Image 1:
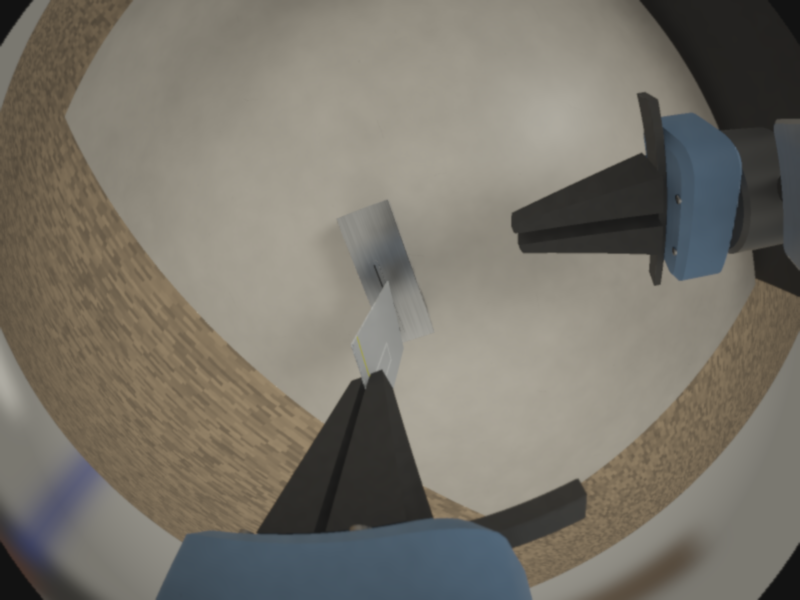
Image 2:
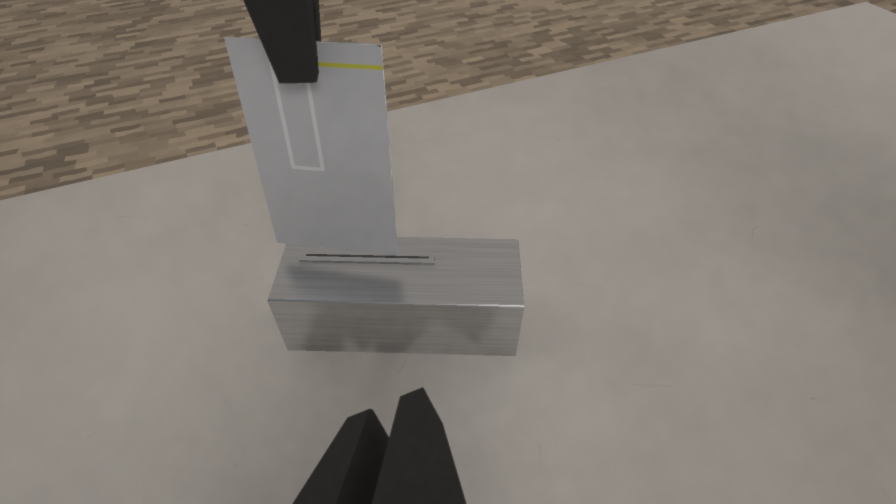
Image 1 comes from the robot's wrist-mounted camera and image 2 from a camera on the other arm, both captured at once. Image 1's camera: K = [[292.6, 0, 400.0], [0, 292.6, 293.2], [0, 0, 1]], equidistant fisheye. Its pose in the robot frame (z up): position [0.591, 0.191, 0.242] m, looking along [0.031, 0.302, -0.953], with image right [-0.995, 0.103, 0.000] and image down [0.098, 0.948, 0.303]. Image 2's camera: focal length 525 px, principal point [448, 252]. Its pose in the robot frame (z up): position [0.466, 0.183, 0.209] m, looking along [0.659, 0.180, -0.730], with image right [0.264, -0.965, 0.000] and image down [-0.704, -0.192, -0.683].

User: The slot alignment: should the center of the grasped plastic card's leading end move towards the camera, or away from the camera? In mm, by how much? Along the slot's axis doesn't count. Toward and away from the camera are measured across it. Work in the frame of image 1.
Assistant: 9.9 mm towards
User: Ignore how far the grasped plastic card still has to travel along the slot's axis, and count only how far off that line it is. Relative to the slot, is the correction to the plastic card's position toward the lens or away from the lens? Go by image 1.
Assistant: Toward the lens
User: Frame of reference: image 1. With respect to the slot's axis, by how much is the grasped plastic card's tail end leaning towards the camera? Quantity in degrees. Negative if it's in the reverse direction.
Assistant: -4
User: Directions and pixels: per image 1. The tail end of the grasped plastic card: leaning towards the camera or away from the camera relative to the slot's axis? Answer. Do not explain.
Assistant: away
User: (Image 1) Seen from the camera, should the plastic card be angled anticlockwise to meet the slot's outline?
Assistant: Yes
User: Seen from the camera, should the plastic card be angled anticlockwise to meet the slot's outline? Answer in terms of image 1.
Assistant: Yes
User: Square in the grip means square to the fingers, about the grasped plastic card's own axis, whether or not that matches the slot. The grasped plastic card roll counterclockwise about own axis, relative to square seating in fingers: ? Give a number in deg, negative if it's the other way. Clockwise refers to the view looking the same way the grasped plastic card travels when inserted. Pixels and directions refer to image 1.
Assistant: -13
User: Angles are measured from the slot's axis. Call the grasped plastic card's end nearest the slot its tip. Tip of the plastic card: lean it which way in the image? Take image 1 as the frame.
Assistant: Left
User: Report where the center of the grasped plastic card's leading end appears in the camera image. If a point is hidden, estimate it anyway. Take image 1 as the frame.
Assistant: [395, 316]
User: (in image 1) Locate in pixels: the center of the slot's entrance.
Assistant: [387, 299]
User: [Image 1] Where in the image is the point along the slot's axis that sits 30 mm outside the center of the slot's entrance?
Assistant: [385, 314]
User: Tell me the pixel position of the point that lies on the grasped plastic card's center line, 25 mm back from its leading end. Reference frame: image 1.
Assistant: [389, 332]
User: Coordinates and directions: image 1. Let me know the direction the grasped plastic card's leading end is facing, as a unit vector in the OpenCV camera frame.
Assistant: [0.14, -0.36, 0.92]
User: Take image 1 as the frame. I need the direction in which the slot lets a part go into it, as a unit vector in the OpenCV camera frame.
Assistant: [0.00, -0.30, 0.95]
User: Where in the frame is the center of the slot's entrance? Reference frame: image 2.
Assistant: [367, 256]
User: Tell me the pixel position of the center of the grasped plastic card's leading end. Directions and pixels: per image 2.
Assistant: [336, 248]
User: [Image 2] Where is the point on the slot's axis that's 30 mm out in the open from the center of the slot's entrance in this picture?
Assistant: [358, 205]
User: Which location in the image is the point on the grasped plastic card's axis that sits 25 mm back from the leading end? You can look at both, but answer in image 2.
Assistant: [328, 198]
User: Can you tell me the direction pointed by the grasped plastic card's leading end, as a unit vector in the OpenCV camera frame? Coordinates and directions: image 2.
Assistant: [0.00, 0.79, 0.62]
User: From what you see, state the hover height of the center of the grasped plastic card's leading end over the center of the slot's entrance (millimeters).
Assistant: 7.1
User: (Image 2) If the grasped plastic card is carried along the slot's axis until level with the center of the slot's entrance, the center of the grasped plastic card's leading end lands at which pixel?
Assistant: [339, 259]
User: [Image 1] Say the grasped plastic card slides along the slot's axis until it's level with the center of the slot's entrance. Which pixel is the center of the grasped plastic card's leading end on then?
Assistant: [395, 312]
